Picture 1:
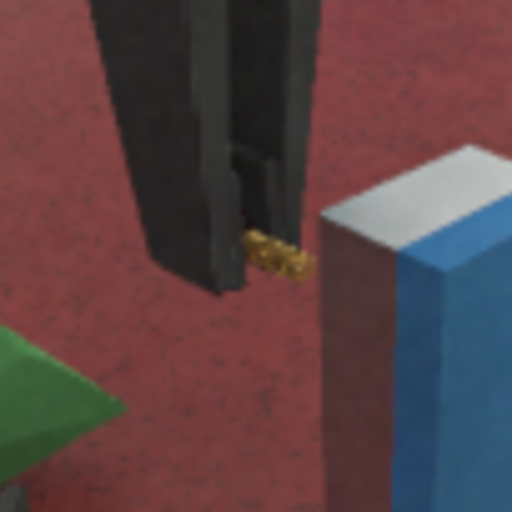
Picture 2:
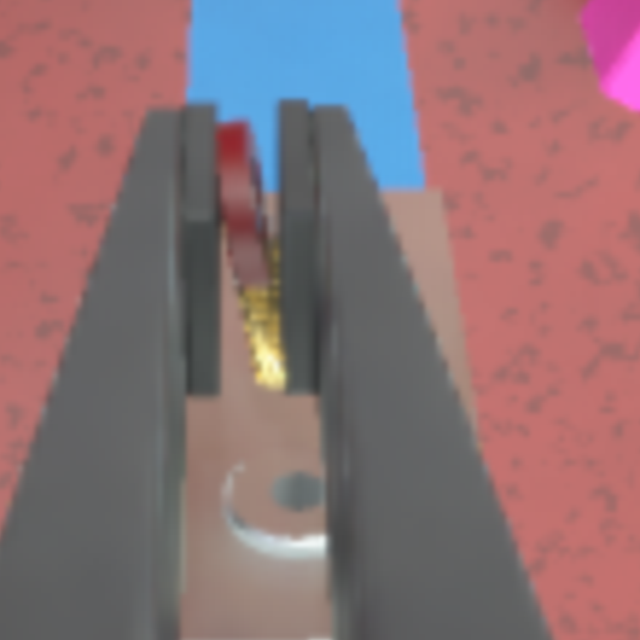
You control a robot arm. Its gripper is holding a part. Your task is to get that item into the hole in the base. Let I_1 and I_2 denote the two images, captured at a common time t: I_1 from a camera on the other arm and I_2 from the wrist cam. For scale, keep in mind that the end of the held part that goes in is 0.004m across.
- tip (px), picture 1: (307, 270)
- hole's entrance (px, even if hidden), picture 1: (375, 287)
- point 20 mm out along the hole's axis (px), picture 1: (268, 233)
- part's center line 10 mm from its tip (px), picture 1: (248, 244)
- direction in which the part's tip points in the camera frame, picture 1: [0.84, 0.35, -0.42]
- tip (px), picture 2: (280, 371)
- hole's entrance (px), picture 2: (298, 491)
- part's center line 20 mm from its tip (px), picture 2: (236, 165)
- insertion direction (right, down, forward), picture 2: [0.00, 0.86, 0.51]
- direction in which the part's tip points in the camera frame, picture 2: [0.16, 0.81, 0.56]
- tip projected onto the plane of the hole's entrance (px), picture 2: (281, 479)
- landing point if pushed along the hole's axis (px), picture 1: (367, 301)
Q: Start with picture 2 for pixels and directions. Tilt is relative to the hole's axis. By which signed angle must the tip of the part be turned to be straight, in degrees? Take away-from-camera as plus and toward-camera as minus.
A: -4°
